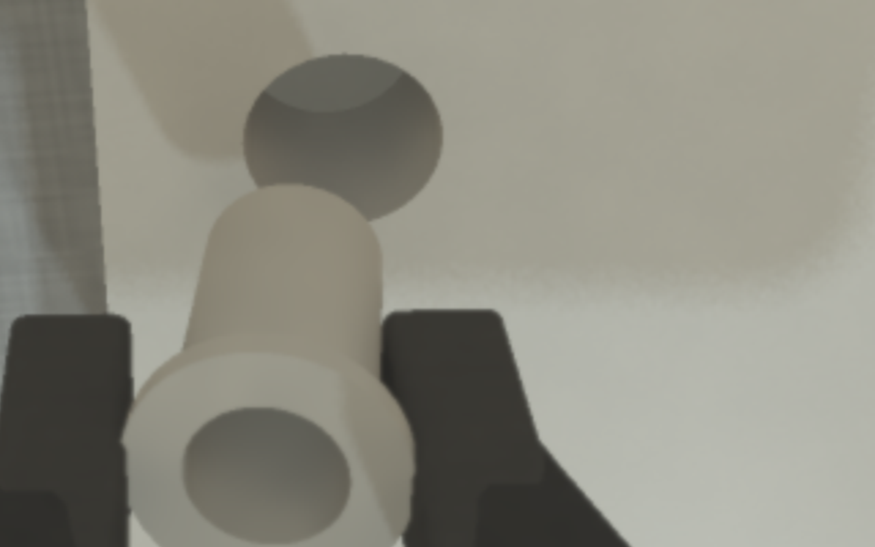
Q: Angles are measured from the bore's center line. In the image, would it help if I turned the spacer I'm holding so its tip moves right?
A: No
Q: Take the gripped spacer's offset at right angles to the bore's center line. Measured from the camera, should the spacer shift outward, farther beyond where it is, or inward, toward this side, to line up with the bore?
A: Inward
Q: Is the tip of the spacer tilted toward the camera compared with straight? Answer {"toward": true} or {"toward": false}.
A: {"toward": false}
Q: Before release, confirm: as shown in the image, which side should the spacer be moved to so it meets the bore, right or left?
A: Right
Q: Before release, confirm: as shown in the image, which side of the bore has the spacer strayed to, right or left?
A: Left
